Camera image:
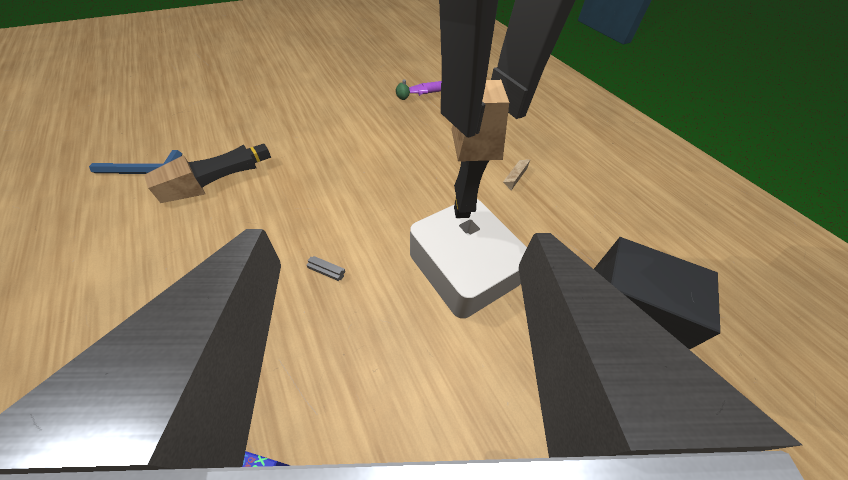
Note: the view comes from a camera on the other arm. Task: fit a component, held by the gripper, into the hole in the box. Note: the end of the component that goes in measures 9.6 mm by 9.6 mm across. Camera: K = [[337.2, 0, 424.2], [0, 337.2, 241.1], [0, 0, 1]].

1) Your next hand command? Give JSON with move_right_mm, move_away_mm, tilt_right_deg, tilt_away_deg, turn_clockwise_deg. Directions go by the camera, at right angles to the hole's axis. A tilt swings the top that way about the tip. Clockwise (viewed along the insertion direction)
{"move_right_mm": 7.0, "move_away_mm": -5.8, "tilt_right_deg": -1, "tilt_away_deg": 5, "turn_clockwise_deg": -28}
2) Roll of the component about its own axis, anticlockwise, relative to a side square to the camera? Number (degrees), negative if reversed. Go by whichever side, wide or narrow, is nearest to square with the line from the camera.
+18.2
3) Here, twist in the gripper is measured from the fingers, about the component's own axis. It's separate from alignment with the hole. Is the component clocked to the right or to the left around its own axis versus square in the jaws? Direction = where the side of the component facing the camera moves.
left
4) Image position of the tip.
(461,212)
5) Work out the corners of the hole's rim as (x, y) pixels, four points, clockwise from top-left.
(458,225), (470,218), (481,229), (468,236)
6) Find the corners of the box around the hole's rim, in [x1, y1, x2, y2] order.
[458, 218, 481, 236]
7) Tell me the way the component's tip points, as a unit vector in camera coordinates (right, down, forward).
[-0.04, 0.54, 0.84]
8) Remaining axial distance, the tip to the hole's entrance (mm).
6.2 mm
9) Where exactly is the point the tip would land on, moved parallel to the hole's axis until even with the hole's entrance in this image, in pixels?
(460,218)
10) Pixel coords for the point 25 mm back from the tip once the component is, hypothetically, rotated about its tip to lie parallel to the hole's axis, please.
(467,184)
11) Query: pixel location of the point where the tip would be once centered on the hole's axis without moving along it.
(470,221)
